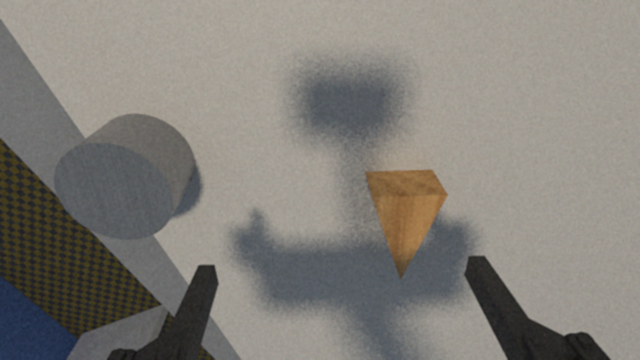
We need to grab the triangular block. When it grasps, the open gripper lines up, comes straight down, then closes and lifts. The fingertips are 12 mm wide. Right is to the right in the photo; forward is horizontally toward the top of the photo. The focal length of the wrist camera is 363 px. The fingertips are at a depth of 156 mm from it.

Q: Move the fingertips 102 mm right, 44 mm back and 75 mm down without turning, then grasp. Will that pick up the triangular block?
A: No

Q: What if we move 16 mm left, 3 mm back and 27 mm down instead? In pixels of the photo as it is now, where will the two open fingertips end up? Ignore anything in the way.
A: [198, 240] and [413, 233]

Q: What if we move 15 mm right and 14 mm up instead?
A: [246, 298] and [515, 289]

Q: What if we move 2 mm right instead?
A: [221, 274] and [470, 265]

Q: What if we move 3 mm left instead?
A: [209, 274] and [459, 266]
